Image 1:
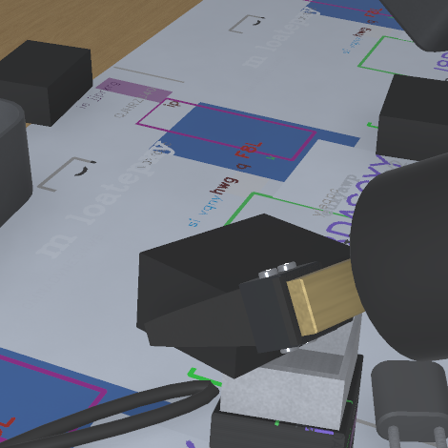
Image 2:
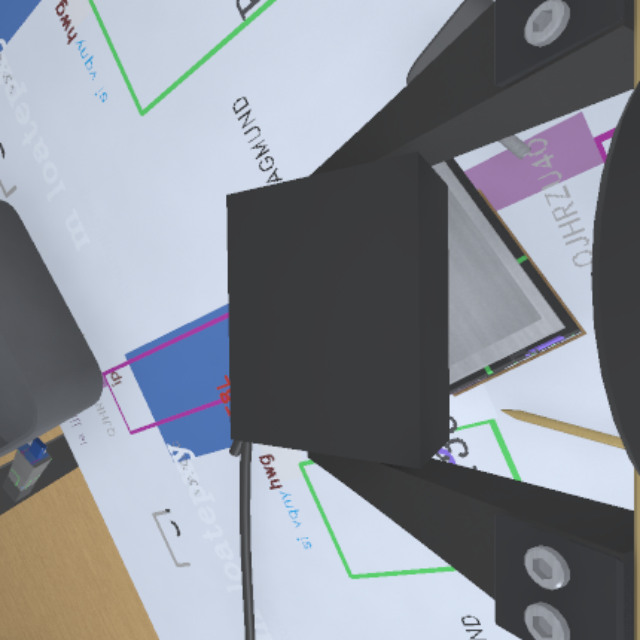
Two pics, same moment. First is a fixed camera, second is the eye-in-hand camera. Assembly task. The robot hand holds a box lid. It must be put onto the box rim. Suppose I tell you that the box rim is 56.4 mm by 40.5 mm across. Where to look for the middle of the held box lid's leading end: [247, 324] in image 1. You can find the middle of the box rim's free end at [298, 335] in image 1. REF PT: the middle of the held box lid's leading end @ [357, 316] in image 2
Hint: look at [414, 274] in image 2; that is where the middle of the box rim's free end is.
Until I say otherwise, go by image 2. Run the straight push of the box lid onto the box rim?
Not yet. Roll the box lid 30° counterclockwise, as seen from its back end. Shift the box lid 14 mm up in the image and 11 mm closer to the camera. Then push it straight on.

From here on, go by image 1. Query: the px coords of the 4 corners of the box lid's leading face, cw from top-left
[136, 327], [258, 279], [353, 321], [234, 380]

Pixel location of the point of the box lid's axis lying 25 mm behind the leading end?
[252, 259]

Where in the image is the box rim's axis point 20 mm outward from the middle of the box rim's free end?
[303, 283]

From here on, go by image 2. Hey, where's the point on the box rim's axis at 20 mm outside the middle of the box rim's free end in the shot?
[388, 264]

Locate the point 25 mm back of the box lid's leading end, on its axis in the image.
[317, 315]

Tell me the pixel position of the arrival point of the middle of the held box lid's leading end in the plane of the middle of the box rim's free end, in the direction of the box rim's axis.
[360, 316]

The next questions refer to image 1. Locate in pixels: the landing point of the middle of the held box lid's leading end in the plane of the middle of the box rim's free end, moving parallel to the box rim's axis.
[247, 329]

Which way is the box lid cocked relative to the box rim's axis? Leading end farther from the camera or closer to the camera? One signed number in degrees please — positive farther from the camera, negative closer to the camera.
2

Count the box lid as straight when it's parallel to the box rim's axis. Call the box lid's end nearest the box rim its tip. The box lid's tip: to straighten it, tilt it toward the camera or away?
Toward, by 2°.
